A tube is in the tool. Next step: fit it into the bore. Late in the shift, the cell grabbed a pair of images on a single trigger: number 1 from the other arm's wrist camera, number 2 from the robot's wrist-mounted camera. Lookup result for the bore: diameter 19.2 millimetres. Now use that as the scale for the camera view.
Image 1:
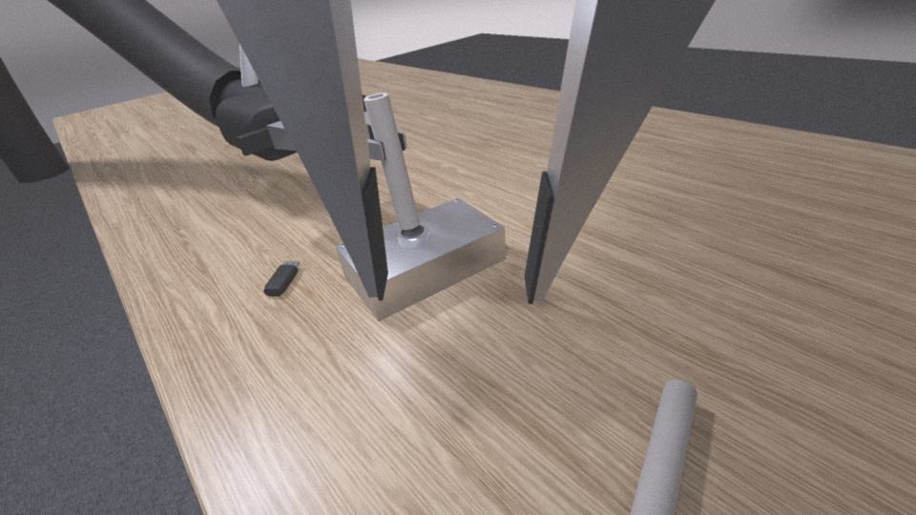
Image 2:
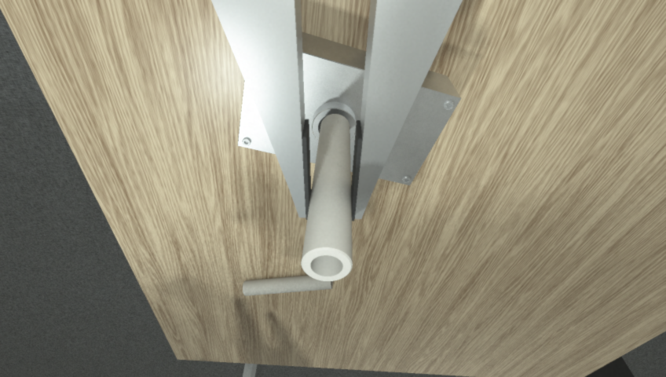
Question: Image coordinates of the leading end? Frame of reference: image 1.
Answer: (409, 224)
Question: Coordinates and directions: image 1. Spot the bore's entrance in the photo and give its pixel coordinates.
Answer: (412, 230)
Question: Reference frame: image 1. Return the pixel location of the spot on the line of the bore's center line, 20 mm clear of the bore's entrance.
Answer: (408, 209)
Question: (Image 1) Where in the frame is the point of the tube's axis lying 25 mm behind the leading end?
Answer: (402, 196)
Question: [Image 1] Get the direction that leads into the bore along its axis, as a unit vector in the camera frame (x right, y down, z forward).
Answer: [0.09, 0.80, 0.59]
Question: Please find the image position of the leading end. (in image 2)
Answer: (335, 127)
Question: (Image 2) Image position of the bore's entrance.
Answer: (334, 128)
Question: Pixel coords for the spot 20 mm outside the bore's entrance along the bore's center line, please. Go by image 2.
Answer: (333, 147)
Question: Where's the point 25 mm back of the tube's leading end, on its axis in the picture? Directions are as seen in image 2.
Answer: (333, 149)
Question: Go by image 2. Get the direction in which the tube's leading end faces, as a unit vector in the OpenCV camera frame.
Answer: [0.03, -0.60, 0.80]
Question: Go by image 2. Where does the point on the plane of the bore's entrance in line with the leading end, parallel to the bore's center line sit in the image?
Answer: (335, 123)
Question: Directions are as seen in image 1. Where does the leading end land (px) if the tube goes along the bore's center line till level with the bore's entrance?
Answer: (410, 229)
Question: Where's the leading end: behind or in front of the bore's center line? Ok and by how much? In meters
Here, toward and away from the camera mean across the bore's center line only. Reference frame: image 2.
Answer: 0.003 m in front
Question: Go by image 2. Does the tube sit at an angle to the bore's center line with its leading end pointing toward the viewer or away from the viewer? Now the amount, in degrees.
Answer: 4 deg away
